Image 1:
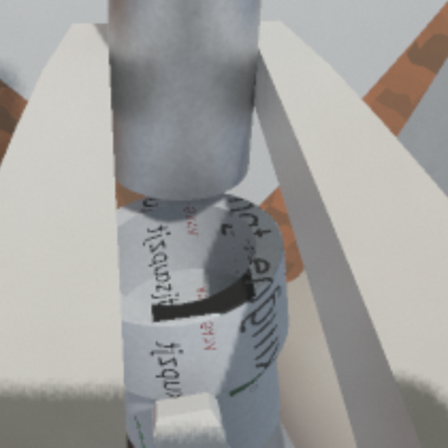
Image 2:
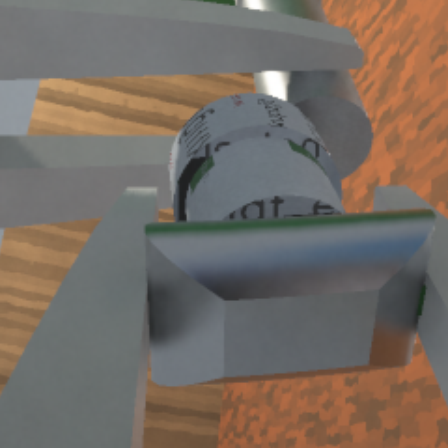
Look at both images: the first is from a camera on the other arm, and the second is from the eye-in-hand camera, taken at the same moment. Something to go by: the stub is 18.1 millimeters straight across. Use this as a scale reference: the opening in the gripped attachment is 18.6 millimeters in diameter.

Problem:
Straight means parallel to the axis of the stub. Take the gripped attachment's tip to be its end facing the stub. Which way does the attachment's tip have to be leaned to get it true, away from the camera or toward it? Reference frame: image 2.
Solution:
Toward
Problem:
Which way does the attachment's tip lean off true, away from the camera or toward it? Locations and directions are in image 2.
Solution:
Away
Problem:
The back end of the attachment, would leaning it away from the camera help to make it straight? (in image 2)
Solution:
Yes
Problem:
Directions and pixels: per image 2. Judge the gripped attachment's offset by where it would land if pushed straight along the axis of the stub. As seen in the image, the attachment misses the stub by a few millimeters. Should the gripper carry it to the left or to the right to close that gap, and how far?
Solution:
To the right, 12.6 mm
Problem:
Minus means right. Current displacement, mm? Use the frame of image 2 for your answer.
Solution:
12.6 mm
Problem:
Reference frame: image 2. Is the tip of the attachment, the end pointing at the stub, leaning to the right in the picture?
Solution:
No
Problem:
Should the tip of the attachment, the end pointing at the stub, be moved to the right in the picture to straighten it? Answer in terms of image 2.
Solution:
Yes
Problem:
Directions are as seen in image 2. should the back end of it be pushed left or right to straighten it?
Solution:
left
